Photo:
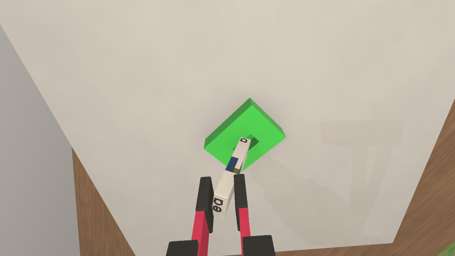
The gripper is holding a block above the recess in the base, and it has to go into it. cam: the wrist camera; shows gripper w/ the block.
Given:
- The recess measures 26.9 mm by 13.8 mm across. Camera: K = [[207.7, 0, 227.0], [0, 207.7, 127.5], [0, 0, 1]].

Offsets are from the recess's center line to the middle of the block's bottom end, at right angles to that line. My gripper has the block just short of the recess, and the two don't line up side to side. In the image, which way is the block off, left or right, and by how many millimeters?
Left, 2.2 mm
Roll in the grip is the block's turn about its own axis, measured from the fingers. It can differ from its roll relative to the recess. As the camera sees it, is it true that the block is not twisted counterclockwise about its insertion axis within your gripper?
Yes
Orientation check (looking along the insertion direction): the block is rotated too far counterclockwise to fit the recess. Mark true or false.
True
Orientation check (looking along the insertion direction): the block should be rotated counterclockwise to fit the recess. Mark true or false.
False
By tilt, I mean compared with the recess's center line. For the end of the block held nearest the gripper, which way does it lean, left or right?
left
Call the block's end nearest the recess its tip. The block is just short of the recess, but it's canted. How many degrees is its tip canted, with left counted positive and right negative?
-17°
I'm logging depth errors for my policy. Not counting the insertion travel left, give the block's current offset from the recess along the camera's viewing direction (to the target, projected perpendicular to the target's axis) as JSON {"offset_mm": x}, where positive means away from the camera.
{"offset_mm": -2.5}
